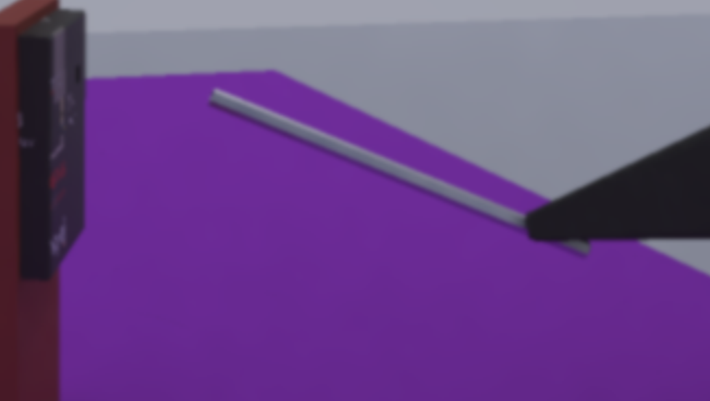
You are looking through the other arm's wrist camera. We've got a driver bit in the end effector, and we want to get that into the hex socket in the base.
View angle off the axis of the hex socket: 79 degrees
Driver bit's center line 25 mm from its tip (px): (335,147)
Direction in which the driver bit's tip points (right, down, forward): [-0.93, -0.38, -0.03]
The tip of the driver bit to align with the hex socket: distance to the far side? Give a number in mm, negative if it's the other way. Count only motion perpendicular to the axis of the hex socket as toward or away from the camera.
-0.4
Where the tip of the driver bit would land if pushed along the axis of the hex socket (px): (77,90)
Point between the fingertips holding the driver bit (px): (526,228)
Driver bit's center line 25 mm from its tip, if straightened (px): (345,103)
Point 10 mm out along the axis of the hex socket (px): (130,76)
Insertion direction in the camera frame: [-1.00, -0.05, 0.05]
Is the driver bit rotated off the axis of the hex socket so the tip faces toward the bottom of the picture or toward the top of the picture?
Up
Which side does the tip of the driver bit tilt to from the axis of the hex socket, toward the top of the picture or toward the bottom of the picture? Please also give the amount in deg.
19 degrees up
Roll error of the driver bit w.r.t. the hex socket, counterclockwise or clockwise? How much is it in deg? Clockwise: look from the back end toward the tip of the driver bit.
Unclear from this view: probably between 28 degrees clockwise and 27 degrees counterclockwise. I'd look again from closer, or from another side.
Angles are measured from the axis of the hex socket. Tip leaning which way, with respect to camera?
Toward the camera.
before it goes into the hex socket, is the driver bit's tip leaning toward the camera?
yes
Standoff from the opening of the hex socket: 25.2 mm
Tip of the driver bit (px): (211,96)
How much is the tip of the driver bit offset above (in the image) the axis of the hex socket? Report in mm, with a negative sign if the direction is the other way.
-3.0
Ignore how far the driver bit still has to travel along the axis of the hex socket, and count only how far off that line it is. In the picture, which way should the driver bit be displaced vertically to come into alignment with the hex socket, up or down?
Up
